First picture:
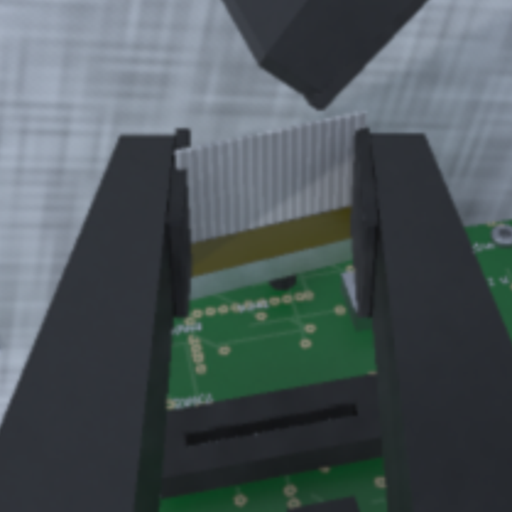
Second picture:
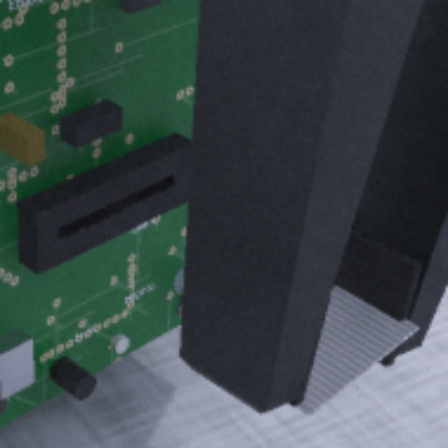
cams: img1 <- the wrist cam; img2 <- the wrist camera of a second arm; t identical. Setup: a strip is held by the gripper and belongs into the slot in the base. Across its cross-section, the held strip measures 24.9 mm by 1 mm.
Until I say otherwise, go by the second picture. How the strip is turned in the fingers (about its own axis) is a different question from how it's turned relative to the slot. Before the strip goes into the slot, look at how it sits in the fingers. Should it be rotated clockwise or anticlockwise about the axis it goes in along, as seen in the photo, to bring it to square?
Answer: It should be rotated clockwise.
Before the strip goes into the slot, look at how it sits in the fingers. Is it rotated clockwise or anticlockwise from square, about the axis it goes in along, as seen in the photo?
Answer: It's rotated anticlockwise from square.
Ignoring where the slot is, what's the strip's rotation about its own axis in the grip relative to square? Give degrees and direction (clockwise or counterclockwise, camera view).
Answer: 19° counterclockwise
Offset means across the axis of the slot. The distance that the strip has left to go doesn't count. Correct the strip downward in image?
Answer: No
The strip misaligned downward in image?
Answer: Yes
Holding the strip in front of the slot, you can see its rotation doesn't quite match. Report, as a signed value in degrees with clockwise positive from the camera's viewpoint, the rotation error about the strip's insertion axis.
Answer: -6 degrees
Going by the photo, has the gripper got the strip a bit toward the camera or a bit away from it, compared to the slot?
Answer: A bit away from the camera, 0.8 mm.
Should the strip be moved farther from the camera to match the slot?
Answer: No
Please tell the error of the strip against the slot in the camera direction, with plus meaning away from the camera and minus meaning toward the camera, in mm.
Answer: +0.8 mm
